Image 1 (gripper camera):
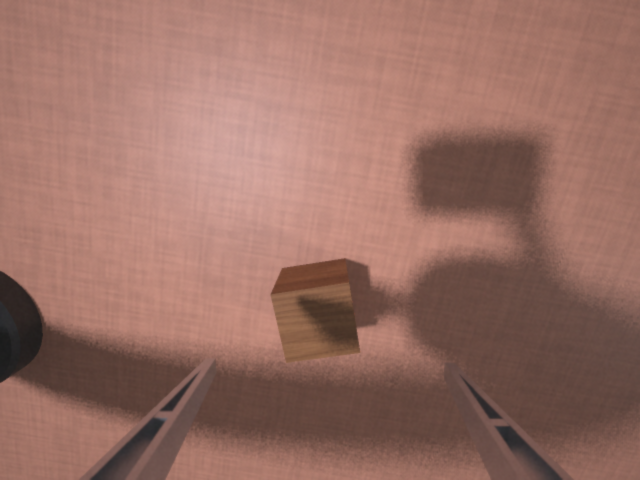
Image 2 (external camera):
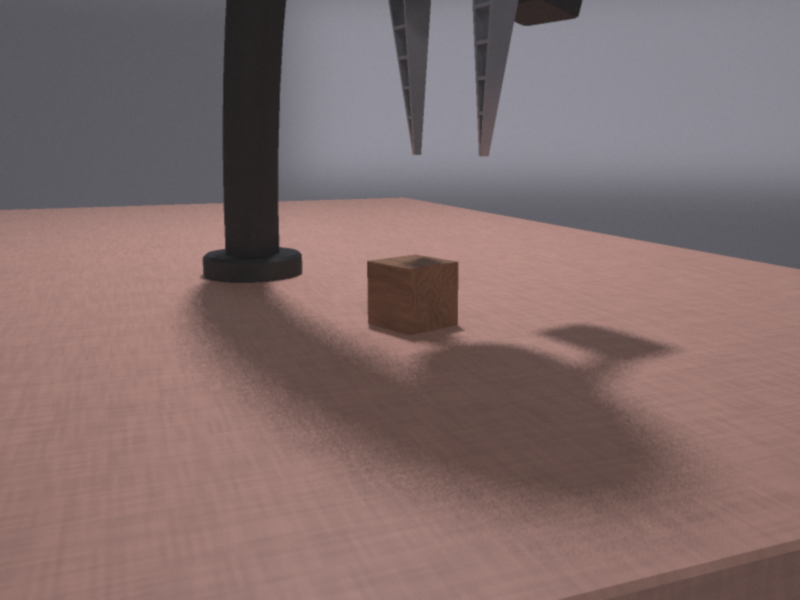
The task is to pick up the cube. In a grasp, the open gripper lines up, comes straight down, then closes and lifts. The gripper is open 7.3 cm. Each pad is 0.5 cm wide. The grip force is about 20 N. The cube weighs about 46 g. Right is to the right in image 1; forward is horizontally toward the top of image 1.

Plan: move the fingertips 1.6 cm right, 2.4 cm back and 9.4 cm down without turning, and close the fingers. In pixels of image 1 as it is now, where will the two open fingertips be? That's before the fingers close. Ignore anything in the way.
(296, 305) and (413, 306)

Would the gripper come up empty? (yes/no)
yes
